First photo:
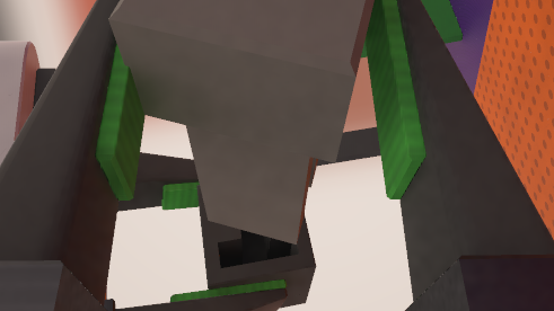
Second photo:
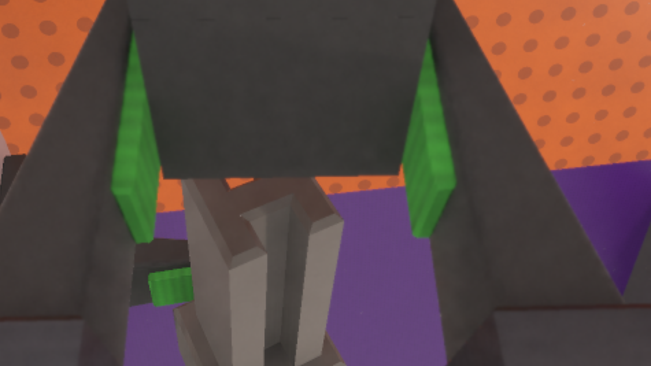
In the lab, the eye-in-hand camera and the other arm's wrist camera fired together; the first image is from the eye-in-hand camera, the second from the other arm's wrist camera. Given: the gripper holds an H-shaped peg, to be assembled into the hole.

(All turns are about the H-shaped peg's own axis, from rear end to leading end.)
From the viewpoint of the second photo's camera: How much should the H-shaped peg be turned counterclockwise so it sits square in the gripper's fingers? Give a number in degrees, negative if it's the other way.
-16

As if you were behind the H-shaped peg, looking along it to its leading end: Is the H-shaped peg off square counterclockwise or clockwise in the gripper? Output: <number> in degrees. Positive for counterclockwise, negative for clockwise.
-16

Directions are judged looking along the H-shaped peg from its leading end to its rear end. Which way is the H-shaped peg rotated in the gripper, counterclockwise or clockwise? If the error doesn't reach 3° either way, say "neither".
counterclockwise

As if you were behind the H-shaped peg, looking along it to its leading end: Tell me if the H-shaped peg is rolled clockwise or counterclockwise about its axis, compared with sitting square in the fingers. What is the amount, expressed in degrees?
clockwise, 16°

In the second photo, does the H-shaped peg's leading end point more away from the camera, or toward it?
toward
